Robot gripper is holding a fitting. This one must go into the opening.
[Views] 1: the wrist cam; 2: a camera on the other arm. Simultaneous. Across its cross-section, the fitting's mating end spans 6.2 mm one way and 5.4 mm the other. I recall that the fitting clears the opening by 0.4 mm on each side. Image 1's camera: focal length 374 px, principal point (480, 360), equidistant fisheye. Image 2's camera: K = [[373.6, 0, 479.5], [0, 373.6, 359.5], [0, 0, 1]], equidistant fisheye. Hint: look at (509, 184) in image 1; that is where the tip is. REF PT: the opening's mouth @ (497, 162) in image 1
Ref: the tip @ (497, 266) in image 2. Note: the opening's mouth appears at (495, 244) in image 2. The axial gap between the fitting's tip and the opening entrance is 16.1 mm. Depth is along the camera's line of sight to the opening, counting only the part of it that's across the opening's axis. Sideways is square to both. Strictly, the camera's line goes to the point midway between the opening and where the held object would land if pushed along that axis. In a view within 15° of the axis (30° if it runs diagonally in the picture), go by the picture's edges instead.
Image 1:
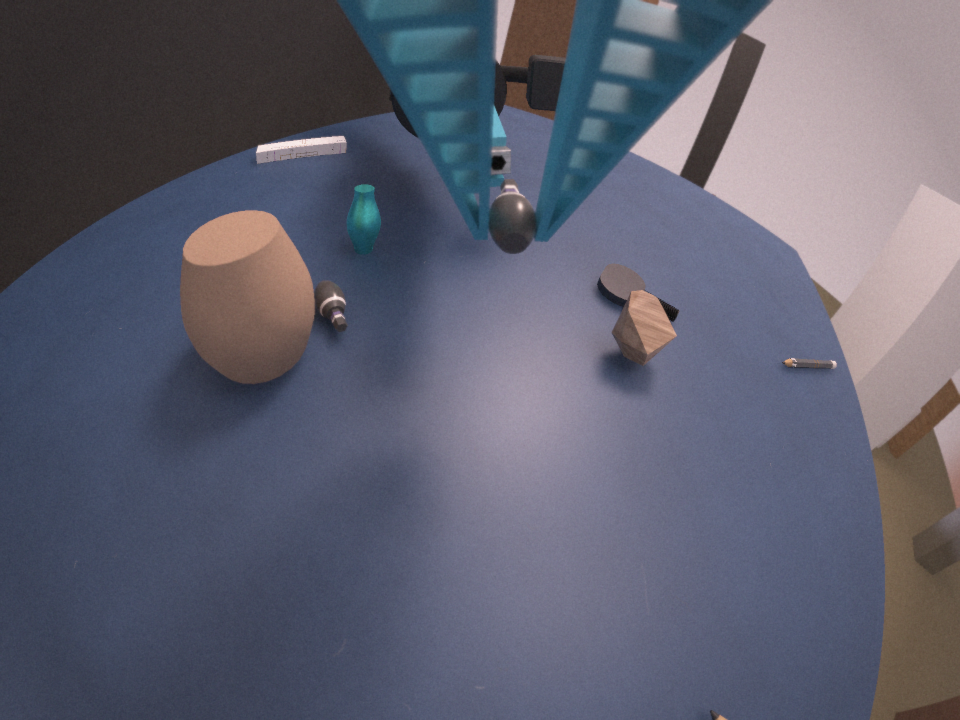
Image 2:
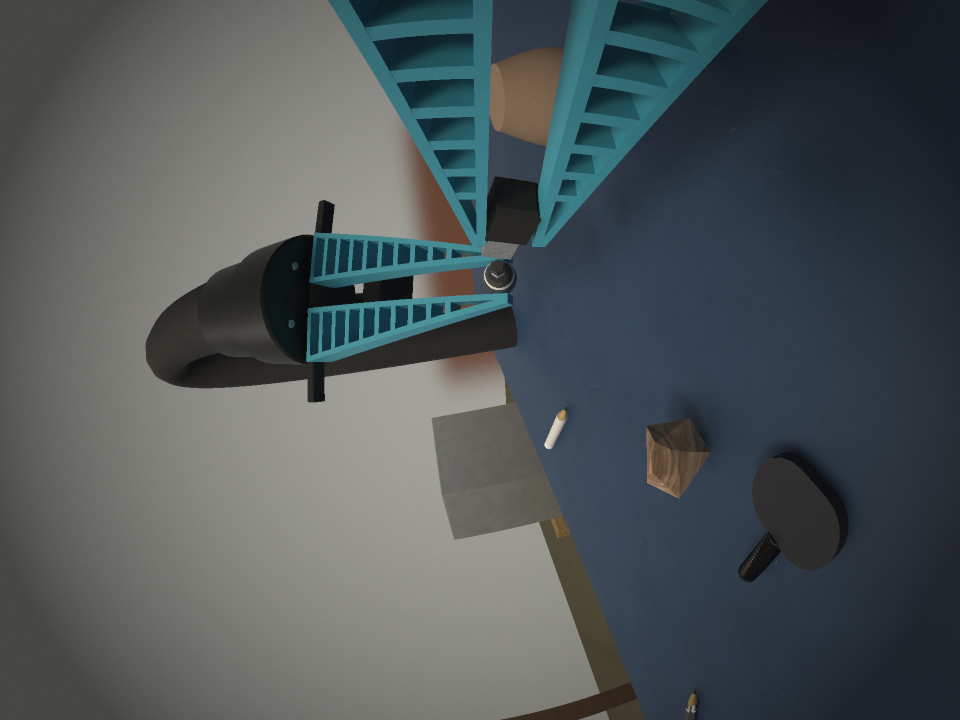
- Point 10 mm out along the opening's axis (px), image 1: (504, 168)
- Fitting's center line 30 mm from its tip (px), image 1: (513, 238)
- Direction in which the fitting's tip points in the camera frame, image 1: [0.01, -0.87, 0.49]
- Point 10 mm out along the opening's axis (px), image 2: (489, 257)
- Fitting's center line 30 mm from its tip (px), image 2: (501, 282)
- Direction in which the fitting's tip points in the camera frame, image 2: [-0.11, 0.00, -0.99]
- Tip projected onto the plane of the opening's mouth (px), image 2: (507, 246)
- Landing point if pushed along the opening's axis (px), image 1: (497, 173)

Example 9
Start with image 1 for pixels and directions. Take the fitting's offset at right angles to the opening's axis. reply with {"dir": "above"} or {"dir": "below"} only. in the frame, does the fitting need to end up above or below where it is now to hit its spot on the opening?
{"dir": "above"}

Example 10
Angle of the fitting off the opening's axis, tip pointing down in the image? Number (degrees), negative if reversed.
-17

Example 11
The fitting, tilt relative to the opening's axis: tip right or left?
Right

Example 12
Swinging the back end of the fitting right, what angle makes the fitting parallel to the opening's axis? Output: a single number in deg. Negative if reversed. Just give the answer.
12
